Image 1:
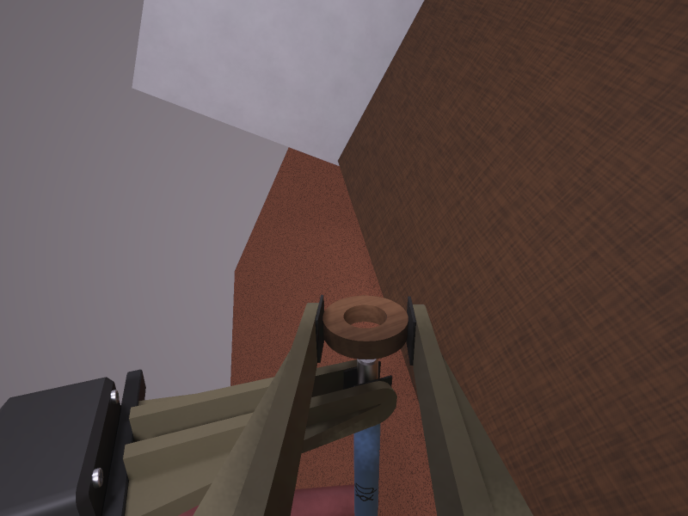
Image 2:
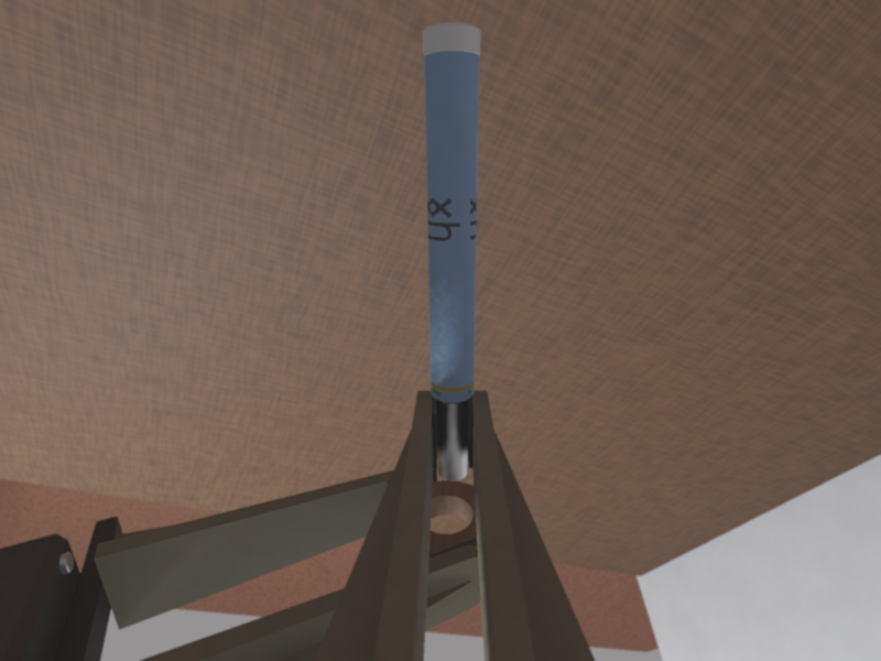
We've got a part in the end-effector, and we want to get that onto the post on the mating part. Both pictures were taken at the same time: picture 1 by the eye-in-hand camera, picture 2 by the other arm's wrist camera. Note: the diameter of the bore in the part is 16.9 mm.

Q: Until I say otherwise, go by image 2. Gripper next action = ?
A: It's lined up and straight, so slide it straight on.
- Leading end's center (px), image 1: [365, 333]
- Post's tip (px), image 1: [367, 356]
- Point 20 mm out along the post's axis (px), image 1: [368, 315]
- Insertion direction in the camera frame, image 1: [0.02, 0.92, 0.39]
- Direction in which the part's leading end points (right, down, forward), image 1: [0.02, 0.92, 0.39]
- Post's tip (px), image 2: [452, 473]
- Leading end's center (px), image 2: [446, 513]
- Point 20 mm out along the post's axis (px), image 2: [452, 524]
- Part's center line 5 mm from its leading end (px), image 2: [446, 526]
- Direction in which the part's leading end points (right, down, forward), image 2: [-0.02, -0.94, -0.35]
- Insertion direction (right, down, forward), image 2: [-0.01, -0.94, -0.35]
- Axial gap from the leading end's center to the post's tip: 14 mm
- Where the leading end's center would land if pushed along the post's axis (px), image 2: [445, 478]
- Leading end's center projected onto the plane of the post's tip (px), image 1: [365, 361]
